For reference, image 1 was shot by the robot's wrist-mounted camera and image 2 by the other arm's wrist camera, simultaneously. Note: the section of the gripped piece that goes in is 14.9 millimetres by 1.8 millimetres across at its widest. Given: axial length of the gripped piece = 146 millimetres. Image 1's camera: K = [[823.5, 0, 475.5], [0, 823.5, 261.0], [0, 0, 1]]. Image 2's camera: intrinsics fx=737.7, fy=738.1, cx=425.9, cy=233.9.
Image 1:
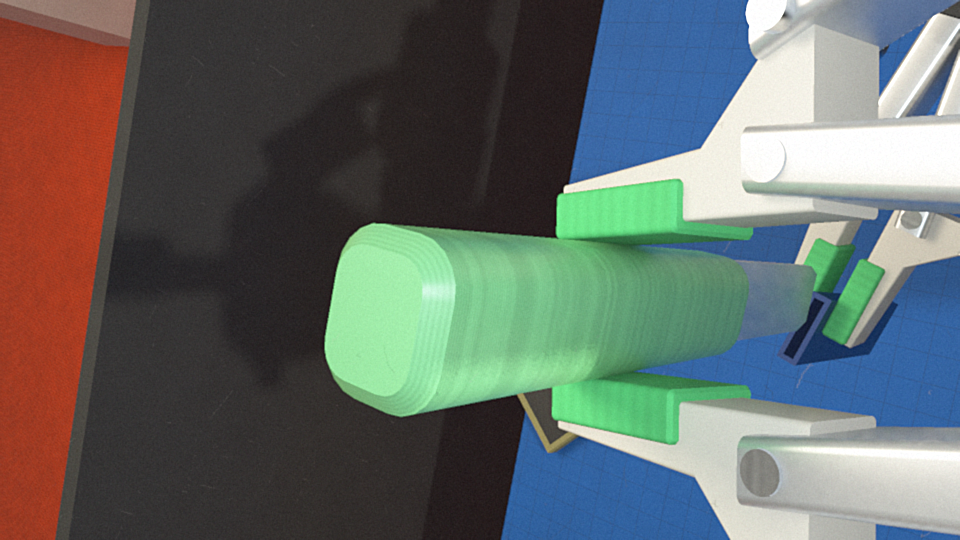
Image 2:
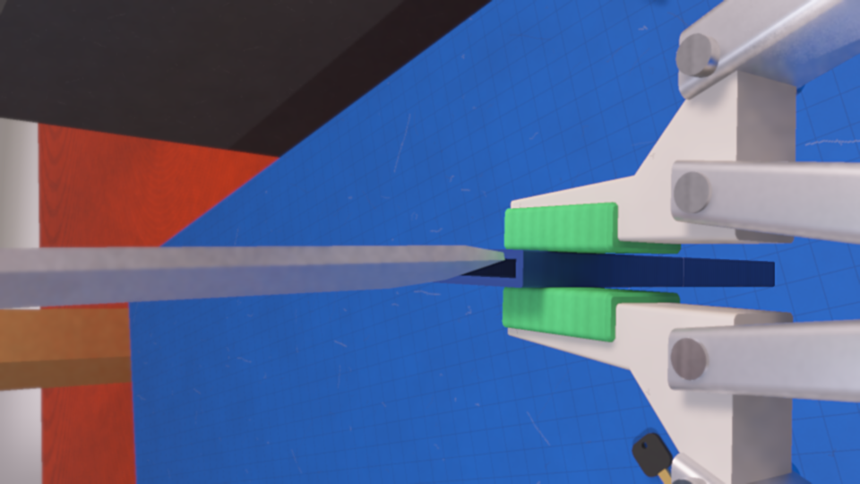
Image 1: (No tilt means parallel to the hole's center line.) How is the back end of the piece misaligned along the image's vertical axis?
Tilted down

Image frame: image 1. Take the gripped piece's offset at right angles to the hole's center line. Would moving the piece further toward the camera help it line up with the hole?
No

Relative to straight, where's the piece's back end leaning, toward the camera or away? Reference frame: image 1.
It's leaning toward the camera.

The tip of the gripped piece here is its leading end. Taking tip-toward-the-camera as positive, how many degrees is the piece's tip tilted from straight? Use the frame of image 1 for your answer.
-2 degrees

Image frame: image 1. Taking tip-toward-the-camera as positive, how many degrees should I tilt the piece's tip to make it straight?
2 degrees

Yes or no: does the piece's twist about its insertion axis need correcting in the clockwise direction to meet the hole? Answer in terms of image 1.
Yes

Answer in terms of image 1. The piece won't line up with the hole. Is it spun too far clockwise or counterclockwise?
It's spun 15° too far counterclockwise.

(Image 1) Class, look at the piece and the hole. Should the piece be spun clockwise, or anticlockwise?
clockwise

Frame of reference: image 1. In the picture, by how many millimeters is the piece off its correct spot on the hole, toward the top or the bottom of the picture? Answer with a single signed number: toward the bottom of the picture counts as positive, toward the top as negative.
-7 mm

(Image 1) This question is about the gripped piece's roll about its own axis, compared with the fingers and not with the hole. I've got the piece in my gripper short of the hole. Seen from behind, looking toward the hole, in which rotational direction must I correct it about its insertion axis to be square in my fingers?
Counter-clockwise
